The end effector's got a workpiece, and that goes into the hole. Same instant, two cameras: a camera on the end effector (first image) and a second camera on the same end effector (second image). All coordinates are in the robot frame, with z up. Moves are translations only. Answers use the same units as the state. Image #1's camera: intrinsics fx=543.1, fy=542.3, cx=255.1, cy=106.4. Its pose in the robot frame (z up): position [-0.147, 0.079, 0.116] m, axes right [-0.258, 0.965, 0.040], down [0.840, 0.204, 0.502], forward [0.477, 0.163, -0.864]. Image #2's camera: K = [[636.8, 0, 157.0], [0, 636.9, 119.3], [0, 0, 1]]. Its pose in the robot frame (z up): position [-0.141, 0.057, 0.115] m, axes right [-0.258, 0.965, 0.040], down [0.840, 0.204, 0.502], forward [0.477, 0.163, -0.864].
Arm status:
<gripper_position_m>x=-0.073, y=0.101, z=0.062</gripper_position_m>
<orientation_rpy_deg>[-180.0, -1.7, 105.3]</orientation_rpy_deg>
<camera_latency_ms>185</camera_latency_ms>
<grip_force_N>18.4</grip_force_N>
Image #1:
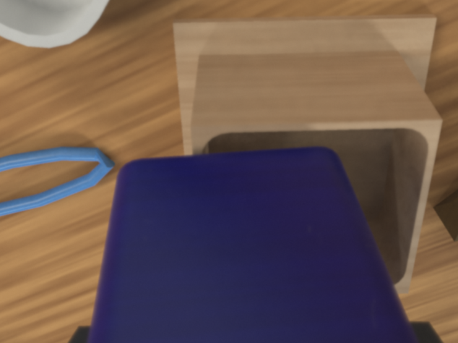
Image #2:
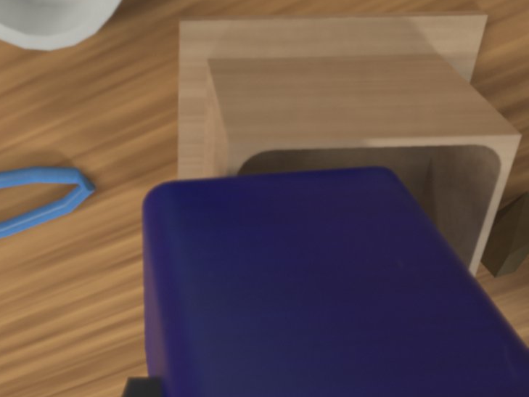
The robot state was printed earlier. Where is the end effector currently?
x=-0.073, y=0.101, z=0.062
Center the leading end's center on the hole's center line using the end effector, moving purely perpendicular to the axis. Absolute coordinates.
x=-0.079, y=0.116, z=0.062
